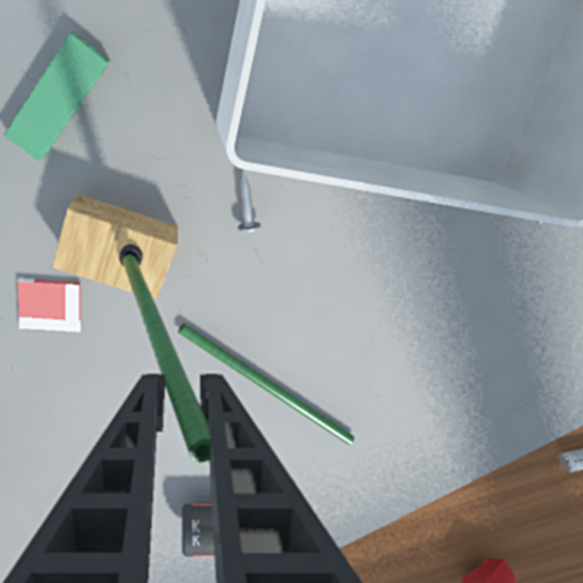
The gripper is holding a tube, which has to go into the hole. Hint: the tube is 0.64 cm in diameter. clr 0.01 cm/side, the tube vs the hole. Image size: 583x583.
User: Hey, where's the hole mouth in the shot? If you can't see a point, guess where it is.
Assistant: (130, 258)
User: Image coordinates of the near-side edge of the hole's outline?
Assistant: (132, 251)
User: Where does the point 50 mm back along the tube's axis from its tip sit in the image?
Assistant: (147, 307)
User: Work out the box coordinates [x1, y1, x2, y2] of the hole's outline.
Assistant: [123, 251, 137, 265]
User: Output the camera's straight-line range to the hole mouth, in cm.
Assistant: 23.0 cm
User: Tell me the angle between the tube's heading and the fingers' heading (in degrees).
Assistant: 13°
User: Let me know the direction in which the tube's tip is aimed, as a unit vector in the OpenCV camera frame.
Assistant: [-0.22, -0.29, 0.93]
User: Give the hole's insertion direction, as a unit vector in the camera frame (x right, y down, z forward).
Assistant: [0.00, -0.38, 0.93]
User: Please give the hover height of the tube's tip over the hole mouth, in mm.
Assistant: 3.8 mm
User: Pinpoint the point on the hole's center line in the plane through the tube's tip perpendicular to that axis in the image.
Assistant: (129, 261)
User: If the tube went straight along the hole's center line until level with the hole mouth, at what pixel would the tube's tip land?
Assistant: (130, 258)
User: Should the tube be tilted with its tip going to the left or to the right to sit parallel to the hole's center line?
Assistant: Right
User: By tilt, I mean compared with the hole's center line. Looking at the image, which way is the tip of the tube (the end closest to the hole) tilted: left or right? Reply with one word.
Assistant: left
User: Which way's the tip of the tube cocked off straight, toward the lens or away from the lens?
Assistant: Away
